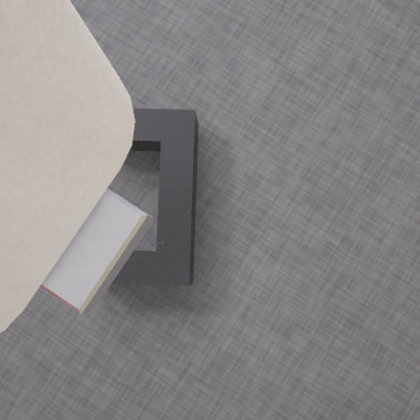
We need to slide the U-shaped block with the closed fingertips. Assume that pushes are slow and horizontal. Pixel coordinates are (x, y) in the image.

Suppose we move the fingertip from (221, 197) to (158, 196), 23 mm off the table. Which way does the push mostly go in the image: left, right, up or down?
left

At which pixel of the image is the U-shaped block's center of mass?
(156, 198)

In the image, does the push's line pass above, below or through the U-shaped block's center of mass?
Through it

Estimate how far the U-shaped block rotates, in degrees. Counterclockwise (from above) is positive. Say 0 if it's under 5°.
0
